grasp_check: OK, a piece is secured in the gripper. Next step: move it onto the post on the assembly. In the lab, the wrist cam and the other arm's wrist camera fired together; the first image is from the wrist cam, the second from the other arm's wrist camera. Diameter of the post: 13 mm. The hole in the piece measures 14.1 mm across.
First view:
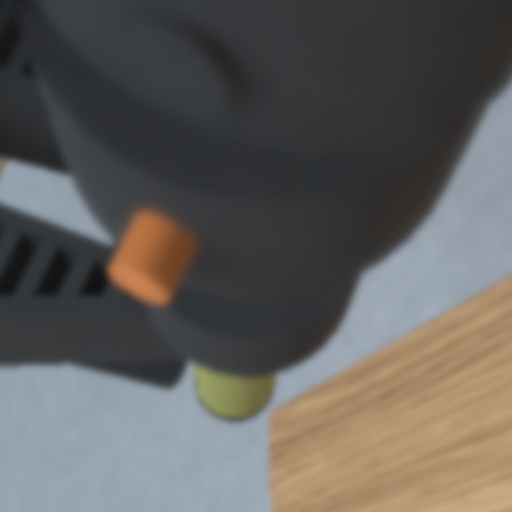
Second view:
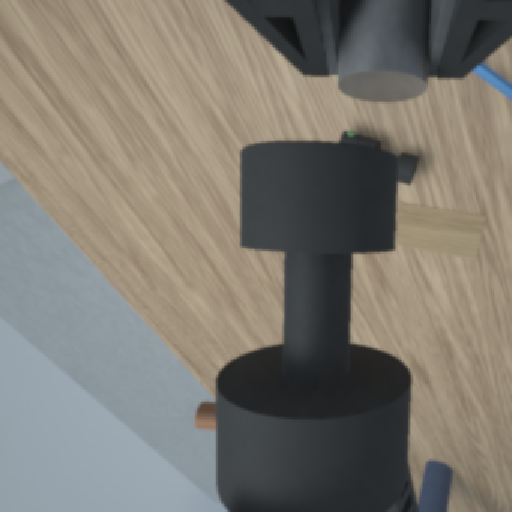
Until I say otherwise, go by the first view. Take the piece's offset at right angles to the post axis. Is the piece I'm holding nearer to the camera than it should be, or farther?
It's nearer than it should be.

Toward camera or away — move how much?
10.6 mm away from the camera.

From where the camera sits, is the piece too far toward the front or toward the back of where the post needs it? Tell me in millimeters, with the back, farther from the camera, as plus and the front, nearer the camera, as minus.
-10.6 mm

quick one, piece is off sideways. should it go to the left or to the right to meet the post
to the left

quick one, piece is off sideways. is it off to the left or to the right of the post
to the right
